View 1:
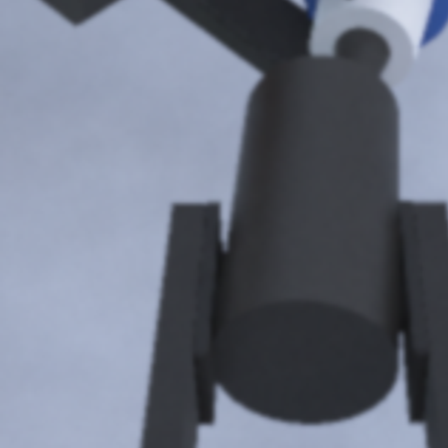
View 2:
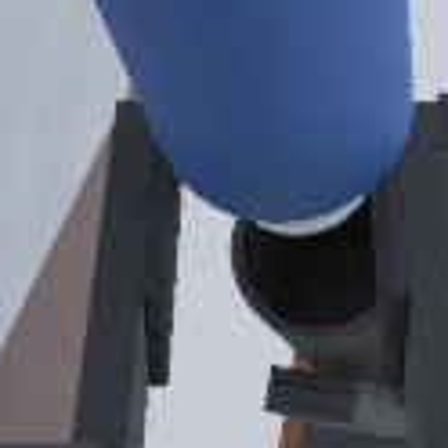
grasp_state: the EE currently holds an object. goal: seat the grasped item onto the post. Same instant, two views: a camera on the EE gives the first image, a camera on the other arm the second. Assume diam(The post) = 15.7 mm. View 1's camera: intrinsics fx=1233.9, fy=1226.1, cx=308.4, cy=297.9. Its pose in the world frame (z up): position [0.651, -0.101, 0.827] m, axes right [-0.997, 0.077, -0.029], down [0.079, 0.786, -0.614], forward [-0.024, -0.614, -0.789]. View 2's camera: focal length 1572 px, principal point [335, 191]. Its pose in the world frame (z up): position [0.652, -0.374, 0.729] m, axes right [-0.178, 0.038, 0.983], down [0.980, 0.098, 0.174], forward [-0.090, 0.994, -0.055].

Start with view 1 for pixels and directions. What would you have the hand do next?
Swing the object's tail end 7 degrees to the left and 3 degrees away from the viewer, pivoting on its leading end. Shift the object 2.7 mm to the right and 0.9 mm away from the viewer. Then slide it straight on.
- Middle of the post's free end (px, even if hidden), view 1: [351, 93]
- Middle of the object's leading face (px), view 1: [322, 118]
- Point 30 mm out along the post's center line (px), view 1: [309, 256]
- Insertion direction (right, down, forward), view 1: [0.18, -0.73, 0.66]
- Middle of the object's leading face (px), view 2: [321, 247]
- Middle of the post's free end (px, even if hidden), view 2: [306, 198]
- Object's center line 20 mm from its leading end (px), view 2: [344, 282]
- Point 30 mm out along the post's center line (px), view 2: [328, 288]
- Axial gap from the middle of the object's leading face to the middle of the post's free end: 7.2 mm
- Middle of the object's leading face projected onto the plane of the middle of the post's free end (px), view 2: [315, 223]
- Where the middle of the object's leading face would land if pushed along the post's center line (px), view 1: [332, 83]
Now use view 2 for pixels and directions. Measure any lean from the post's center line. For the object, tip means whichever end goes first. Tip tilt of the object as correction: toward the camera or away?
As correction, the tip should be tilted 6° away from the camera.
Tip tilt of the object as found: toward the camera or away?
As found, the tip is tilted 6° toward the camera.
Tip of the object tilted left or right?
Left
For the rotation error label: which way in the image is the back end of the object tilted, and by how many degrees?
Right, 5°
